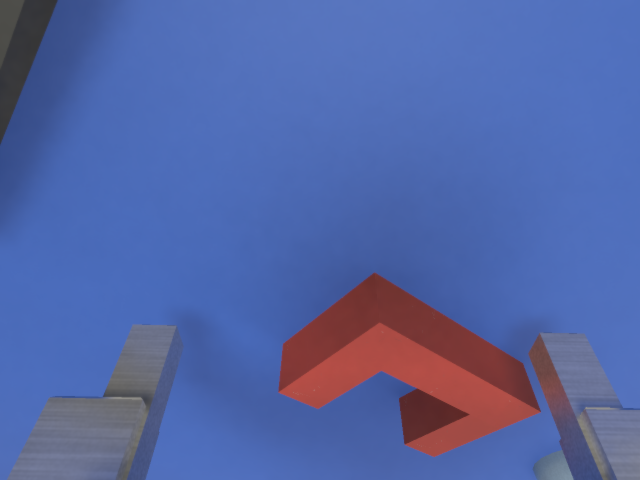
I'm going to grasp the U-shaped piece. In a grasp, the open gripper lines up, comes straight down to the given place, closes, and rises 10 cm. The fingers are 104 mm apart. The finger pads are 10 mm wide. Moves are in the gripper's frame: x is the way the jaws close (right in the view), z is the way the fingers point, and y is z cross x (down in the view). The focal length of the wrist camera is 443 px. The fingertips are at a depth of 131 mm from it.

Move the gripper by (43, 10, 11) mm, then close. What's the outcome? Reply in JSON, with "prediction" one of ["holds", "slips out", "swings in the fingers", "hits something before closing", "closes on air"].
{"prediction": "hits something before closing"}
